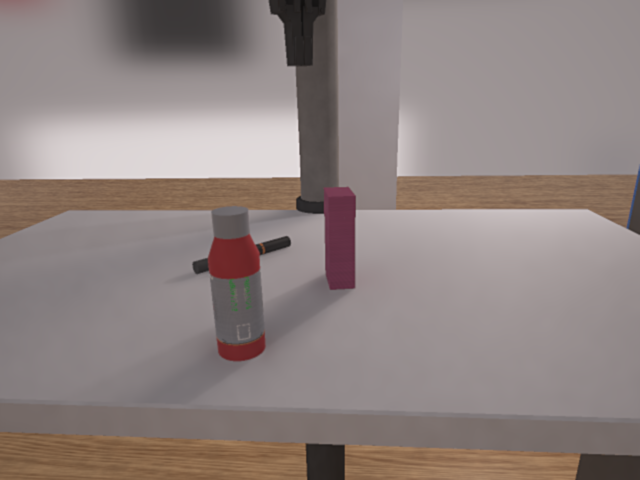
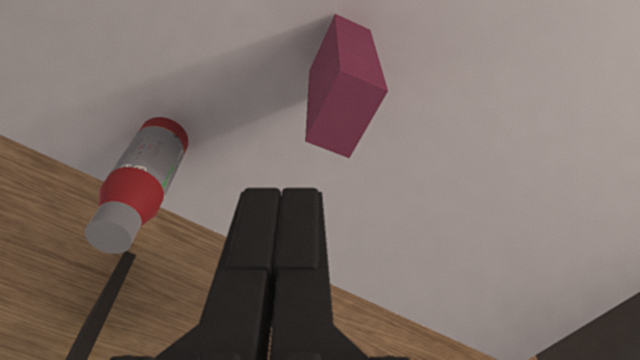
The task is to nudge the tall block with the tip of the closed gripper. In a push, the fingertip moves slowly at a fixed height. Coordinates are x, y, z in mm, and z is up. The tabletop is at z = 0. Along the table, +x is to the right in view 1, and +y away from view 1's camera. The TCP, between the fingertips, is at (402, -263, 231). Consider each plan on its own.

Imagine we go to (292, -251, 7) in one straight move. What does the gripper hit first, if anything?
The marker

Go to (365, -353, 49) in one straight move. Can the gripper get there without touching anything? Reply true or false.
true

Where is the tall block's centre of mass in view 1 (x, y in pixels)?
(339, 237)

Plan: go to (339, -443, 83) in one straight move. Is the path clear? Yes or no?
No
